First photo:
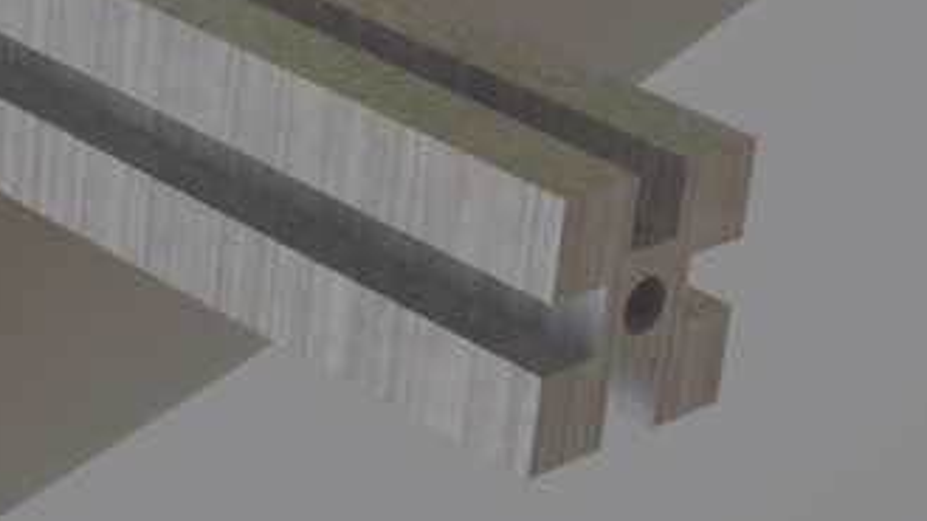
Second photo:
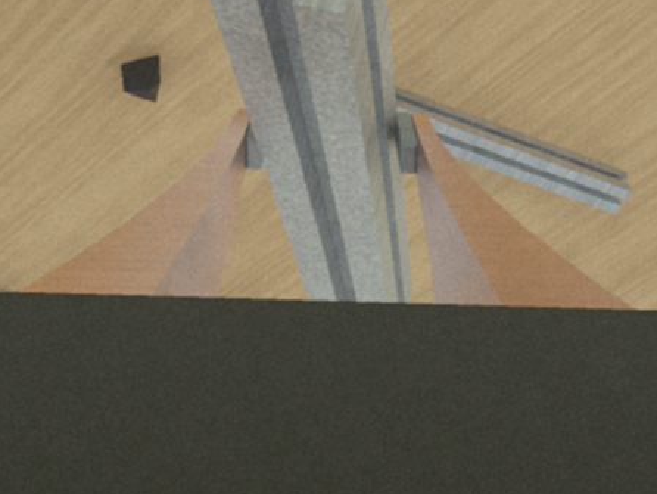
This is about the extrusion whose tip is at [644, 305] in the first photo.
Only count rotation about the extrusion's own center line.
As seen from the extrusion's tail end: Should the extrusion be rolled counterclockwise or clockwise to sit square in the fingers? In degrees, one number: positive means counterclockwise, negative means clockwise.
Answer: 13
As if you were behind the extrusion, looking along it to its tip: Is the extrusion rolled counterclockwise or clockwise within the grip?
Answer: Clockwise
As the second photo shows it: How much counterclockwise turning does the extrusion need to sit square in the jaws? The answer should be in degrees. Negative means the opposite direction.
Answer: 13
